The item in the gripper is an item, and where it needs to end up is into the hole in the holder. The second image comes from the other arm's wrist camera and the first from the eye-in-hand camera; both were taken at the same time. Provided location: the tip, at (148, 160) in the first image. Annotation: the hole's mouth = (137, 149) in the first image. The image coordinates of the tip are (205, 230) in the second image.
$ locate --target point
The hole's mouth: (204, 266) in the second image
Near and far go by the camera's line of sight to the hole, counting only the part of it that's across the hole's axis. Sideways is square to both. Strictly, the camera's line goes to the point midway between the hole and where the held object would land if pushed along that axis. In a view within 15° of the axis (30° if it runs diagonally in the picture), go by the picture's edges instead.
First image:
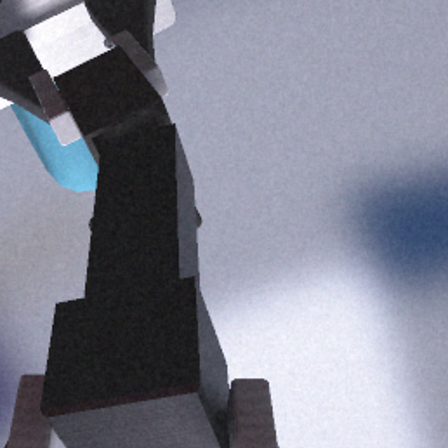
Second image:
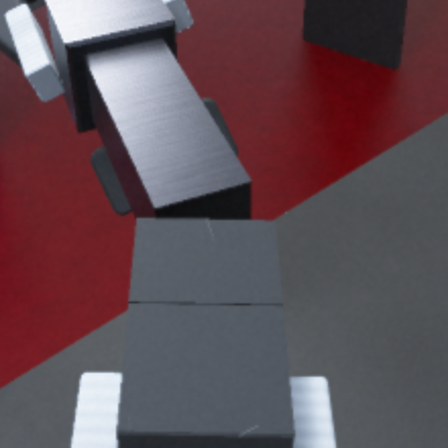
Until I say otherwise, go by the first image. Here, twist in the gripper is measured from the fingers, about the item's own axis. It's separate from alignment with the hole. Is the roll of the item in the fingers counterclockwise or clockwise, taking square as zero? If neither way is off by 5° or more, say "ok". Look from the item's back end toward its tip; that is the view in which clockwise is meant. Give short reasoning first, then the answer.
Across its tip, its midline runs from (113, 168) to (184, 152)
Square in the fingers, that would run from (111, 159) to (185, 162)
So it's rolled about 18° counterclockwise
Final answer: counterclockwise
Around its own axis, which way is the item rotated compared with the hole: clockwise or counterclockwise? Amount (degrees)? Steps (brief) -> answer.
Across its tip, its midline runs from (113, 168) to (184, 152)
Matched to the hole, that would run from (113, 170) to (184, 151)
So it's rolled about 3° clockwise
Final answer: clockwise, 3°
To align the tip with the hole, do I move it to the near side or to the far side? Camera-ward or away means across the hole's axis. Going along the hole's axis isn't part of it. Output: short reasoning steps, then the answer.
Tip at (148, 160), hole at (137, 149)
Gap along the axis ≈ 13.6 mm
Pushed straight in, it lands at (133, 137)
Its miss has a component of 13.2 px to the near side
Scale that way ≈ 2.87 px/mm
Offset = 13.2 / 2.87 = 4.6 mm
Final answer: far side
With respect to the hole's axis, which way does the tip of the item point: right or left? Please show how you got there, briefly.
Tip at (148, 160)
50 mm back along its center line: (145, 304)
If it were straight, that would be at (225, 277)
The difference has a component of 81.8 px left
At about 4.7 px/mm, that's 81.8 / 4.7 = 17.4 mm
Its back end leans asin(17.4 / 50) = 20° that way, so its tip points right
Final answer: right
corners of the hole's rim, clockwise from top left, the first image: (90, 138), (158, 104), (181, 160), (117, 192)
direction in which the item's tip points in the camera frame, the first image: [-0.02, -0.62, 0.79]
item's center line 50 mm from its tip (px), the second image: (134, 94)
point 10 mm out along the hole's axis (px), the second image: (204, 227)
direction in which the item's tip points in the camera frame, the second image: [0.34, 0.55, -0.76]
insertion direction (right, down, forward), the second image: [-0.01, 0.59, -0.80]
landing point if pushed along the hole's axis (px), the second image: (205, 283)
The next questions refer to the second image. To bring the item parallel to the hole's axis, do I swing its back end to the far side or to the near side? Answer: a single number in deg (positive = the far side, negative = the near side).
0
